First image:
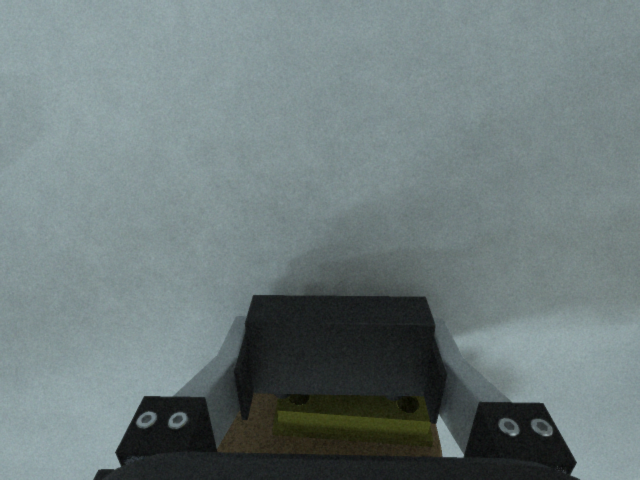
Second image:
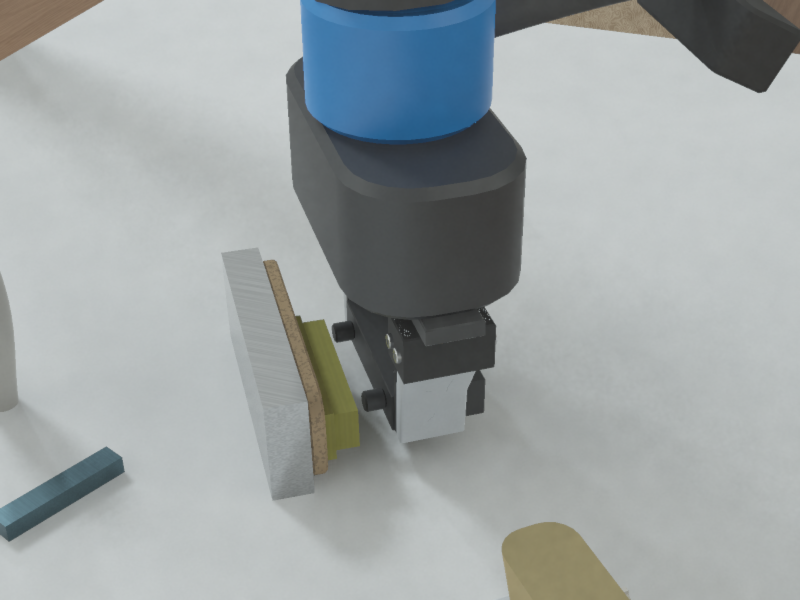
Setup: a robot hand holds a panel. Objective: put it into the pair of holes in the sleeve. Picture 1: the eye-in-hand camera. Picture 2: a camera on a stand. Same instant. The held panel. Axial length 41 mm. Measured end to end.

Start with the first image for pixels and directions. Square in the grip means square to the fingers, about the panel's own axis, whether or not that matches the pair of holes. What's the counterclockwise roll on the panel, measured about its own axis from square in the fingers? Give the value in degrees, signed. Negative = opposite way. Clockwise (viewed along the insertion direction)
0
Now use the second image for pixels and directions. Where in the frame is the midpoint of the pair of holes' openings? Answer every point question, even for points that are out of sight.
(341, 379)
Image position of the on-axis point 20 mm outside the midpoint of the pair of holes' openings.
(396, 370)
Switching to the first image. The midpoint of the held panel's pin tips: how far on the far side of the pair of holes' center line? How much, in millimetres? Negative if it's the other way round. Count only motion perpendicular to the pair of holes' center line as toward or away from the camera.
-1.2
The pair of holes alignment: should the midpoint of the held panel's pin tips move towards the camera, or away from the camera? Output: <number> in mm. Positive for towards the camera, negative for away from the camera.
-1.2
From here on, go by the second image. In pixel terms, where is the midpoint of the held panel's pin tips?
(348, 366)
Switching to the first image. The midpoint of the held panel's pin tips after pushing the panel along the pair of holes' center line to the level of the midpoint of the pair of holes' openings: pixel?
(337, 399)
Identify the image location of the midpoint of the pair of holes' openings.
(353, 399)
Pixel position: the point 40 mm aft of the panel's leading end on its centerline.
(339, 310)
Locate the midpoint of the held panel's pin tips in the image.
(337, 392)
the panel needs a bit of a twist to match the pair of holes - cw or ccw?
cw
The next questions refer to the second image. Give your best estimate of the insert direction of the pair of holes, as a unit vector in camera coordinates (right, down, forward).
[-0.97, 0.15, -0.19]
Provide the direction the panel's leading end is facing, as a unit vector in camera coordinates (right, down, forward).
[-0.96, 0.17, -0.23]
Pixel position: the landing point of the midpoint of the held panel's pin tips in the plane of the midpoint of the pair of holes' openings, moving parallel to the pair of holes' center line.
(337, 368)
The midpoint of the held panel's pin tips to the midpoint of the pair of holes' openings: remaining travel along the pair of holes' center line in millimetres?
3.8 mm
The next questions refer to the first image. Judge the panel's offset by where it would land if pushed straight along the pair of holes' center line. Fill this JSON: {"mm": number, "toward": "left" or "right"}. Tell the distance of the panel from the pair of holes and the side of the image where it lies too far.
{"mm": 6.3, "toward": "left"}
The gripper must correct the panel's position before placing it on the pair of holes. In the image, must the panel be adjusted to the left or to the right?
To the right
